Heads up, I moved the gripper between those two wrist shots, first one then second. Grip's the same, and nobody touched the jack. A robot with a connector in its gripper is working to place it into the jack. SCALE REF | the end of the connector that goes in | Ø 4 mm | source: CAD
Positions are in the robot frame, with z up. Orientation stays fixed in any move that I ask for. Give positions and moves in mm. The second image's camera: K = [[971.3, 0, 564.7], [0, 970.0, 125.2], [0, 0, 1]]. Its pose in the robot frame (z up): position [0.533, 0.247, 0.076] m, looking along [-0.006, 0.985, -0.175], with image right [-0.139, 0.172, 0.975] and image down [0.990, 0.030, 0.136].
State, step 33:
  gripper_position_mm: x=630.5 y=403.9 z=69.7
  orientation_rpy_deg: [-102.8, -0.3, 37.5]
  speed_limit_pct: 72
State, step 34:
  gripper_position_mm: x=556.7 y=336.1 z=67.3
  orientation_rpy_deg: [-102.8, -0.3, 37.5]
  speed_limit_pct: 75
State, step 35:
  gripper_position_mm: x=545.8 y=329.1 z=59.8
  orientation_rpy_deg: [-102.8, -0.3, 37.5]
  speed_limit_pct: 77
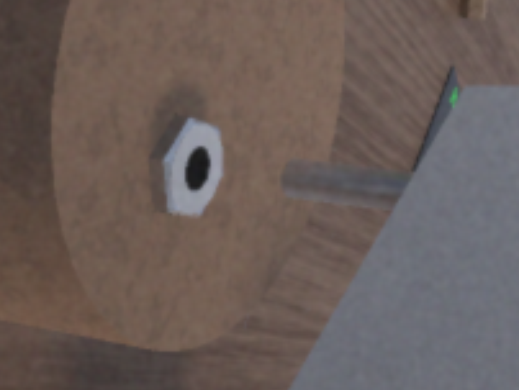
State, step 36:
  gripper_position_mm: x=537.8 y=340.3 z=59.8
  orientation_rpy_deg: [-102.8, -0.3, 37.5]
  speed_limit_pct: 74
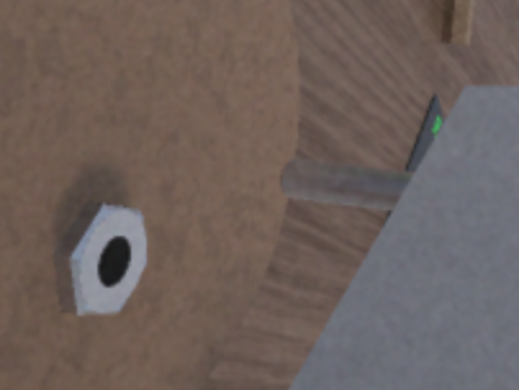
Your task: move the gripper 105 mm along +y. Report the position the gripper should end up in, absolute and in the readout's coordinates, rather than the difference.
x=537.8 y=445.3 z=59.8

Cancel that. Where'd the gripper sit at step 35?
x=545.8 y=329.1 z=59.8

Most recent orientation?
[-102.8, -0.3, 37.5]
